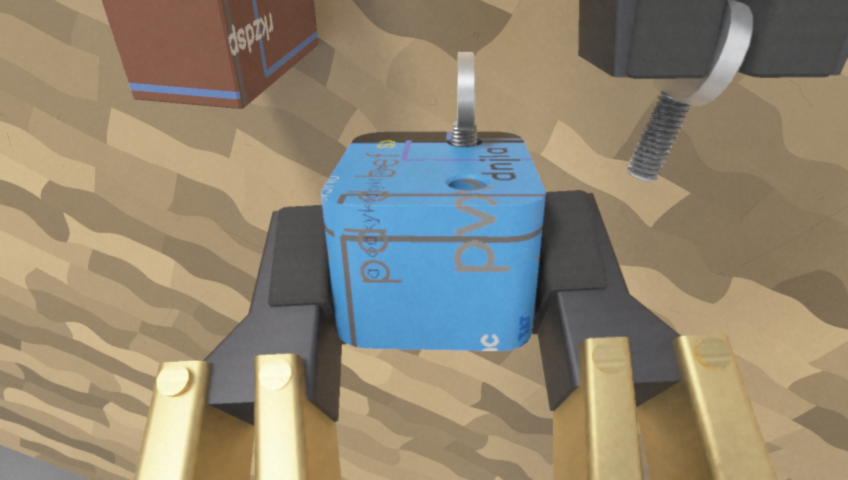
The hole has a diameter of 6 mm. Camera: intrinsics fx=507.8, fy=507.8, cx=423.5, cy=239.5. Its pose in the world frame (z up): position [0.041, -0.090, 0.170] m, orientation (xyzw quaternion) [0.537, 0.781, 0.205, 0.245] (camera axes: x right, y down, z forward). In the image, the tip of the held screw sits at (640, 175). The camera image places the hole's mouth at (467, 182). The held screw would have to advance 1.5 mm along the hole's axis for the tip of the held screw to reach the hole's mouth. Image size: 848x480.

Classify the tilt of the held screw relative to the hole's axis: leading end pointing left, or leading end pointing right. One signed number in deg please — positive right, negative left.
-14
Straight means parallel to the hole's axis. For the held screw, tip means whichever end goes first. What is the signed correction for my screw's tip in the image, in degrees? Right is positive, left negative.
14°
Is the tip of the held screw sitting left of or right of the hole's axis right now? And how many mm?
25.8 mm right
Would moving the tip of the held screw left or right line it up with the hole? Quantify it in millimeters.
25.8 mm left
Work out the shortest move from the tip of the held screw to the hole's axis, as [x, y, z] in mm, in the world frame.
[8.8, -24.5, 1.9]
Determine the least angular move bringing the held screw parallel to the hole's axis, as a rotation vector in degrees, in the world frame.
[-3, 1, 14]
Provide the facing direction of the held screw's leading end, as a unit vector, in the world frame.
[0.98, 0.10, 0.17]
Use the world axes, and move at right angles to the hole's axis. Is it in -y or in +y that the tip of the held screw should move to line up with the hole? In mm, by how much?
24.5 mm -y
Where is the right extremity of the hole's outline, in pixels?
(486, 183)
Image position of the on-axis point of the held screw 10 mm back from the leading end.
(670, 111)
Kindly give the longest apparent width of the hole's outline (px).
38
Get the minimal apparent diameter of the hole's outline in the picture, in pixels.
14
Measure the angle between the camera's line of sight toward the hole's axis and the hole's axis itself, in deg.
69
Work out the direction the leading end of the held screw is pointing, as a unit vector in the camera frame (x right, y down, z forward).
[-0.23, 0.86, 0.46]
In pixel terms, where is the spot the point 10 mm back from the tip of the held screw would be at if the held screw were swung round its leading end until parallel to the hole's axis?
(652, 109)
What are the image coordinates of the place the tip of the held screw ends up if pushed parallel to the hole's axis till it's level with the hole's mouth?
(638, 184)
